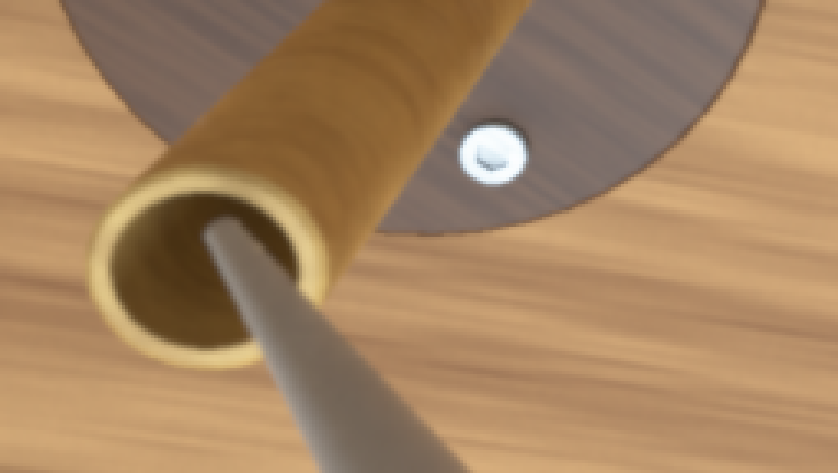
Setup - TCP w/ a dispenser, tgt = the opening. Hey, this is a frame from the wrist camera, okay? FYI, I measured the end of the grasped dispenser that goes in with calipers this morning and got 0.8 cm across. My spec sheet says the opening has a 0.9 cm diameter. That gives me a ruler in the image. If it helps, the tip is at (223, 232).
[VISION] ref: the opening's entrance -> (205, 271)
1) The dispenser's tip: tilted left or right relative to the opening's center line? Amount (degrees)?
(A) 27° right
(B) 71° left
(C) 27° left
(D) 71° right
C
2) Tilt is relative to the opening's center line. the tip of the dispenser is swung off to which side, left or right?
left
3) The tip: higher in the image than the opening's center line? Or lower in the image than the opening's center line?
higher
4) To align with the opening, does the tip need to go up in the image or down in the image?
down
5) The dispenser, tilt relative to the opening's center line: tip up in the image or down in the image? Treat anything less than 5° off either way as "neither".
up
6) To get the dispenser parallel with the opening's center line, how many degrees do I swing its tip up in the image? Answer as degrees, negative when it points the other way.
-11
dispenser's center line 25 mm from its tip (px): (388, 470)
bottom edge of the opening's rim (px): (218, 350)
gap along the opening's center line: 3.8 mm
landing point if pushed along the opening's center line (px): (244, 209)
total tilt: 30°
